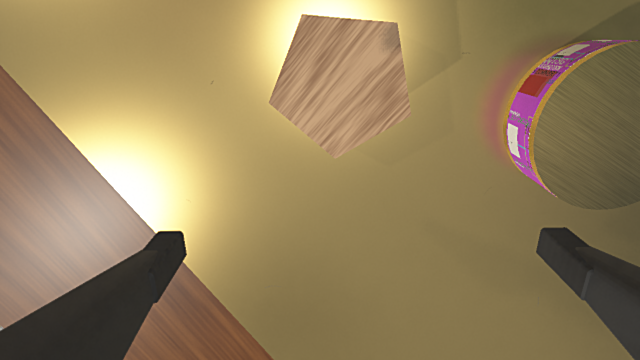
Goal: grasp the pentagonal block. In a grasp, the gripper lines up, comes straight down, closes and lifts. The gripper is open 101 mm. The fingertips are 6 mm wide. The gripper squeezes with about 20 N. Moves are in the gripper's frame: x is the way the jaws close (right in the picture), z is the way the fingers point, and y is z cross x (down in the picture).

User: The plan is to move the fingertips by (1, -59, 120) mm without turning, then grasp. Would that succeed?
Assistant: Yes

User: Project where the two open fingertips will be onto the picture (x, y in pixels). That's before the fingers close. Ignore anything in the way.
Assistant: (247, 29) and (440, 26)

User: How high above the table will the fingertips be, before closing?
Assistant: 6 mm
